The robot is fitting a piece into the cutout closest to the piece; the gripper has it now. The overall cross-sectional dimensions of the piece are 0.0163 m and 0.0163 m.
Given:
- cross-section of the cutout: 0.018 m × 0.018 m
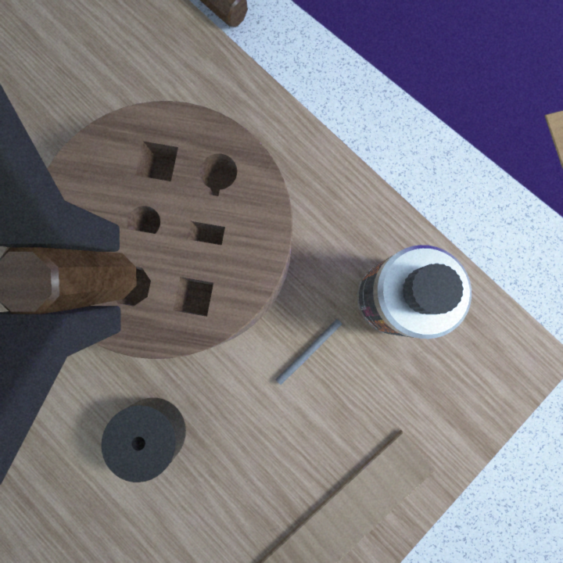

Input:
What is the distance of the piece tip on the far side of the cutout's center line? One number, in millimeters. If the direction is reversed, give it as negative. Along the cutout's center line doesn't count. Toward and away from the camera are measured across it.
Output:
-9.5
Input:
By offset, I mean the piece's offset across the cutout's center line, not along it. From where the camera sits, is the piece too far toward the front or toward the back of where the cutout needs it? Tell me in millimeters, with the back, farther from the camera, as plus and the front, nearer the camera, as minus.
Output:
-9.5 mm
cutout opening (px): (130, 285)
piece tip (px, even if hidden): (115, 276)
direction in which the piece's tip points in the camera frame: [0.02, -0.06, 1.00]
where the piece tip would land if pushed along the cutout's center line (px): (151, 285)
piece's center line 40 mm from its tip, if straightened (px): (39, 256)
